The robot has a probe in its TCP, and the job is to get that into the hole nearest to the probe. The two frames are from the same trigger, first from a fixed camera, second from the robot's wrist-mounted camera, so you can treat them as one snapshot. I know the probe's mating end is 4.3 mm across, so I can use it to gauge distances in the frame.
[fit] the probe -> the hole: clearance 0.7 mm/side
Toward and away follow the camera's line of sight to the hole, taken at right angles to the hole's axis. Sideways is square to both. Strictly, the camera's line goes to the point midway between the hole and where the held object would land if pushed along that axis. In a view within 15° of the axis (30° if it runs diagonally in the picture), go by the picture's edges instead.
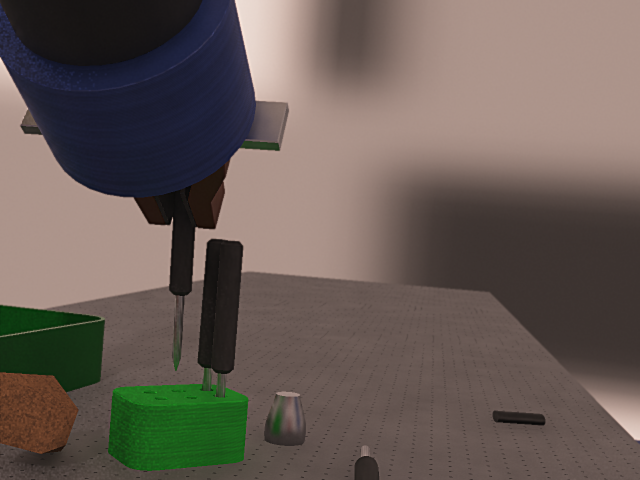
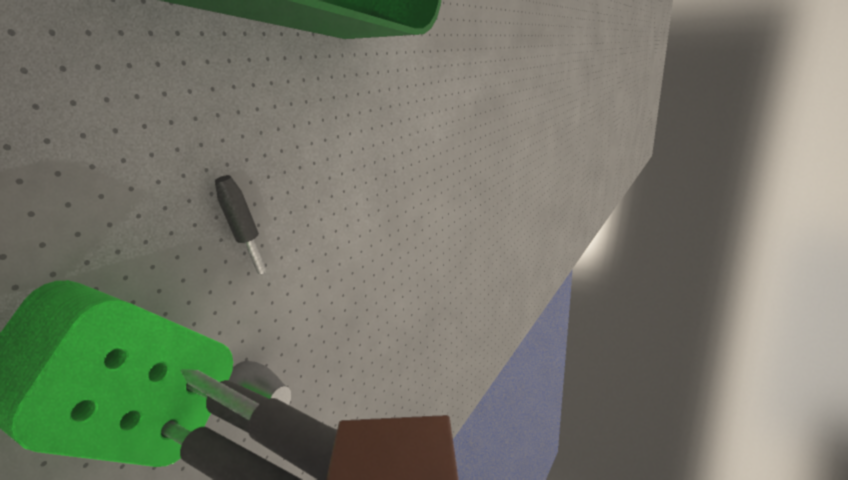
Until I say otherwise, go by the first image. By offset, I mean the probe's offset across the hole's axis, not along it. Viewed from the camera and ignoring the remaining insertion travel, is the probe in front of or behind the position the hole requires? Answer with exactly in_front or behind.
behind

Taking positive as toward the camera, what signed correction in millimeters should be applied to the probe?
+2.7 mm

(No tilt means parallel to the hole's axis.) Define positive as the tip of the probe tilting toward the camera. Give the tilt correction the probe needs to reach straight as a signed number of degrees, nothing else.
3

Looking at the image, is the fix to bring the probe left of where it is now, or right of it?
The fix is to bring it right.
